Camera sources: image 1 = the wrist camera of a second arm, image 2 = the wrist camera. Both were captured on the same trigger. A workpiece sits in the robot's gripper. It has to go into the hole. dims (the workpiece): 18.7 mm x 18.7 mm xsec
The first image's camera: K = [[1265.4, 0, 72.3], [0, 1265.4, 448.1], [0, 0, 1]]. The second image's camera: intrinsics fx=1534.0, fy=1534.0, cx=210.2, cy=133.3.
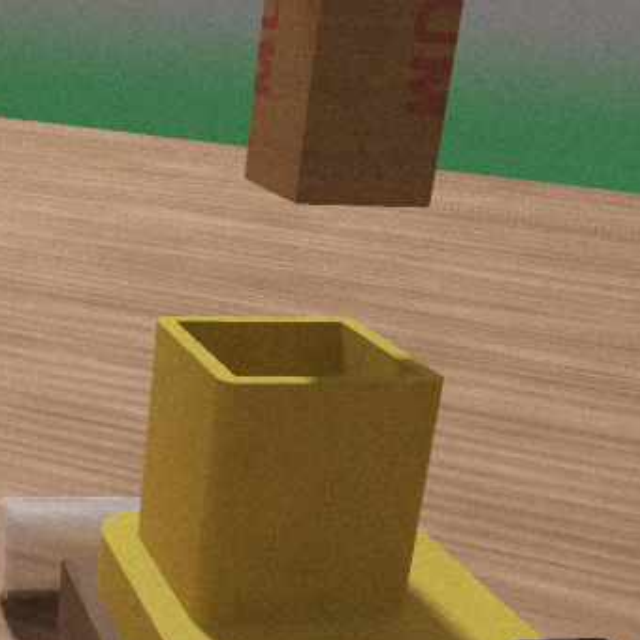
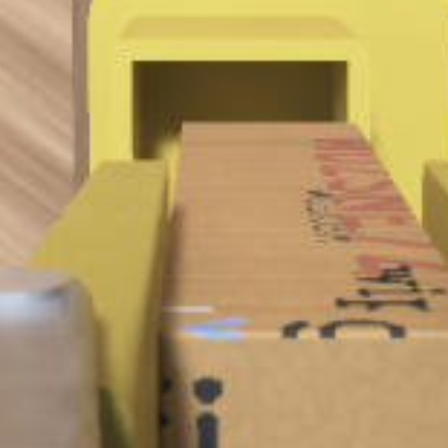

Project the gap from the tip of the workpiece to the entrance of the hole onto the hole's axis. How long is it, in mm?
21.7 mm

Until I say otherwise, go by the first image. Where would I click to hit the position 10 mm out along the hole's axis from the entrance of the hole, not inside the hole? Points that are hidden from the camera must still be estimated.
[301, 277]

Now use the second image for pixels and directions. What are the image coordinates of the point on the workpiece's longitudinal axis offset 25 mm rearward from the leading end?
[278, 260]

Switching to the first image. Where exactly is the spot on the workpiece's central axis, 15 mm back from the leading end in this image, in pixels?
[349, 78]

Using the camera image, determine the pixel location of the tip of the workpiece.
[333, 193]

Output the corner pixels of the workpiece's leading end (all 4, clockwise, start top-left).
[244, 179], [367, 183], [429, 208], [294, 204]

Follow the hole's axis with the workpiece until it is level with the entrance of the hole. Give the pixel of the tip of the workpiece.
[312, 347]

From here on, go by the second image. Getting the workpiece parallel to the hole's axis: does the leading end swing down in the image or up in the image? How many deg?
0°

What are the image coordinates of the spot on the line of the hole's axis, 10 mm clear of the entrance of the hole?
[241, 182]

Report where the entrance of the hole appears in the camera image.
[239, 167]

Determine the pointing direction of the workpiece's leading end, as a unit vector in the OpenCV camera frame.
[0.00, -0.15, 0.99]

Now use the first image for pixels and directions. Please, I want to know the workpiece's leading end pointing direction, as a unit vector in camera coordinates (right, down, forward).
[-0.06, 0.93, 0.36]

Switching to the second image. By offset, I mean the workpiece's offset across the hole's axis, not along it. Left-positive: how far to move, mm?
2.7 mm

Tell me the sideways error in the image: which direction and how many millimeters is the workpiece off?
Right, 2.7 mm

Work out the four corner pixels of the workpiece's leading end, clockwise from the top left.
[182, 121], [355, 121], [353, 290], [183, 290]

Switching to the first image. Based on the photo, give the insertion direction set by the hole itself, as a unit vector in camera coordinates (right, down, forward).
[-0.06, 0.93, 0.36]

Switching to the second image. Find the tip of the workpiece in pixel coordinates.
[268, 206]

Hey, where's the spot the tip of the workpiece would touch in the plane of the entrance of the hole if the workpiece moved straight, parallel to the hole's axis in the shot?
[262, 171]

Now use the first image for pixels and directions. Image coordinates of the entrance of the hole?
[292, 346]

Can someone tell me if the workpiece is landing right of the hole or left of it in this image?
It's landing right of it.

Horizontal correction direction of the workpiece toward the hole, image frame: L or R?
L
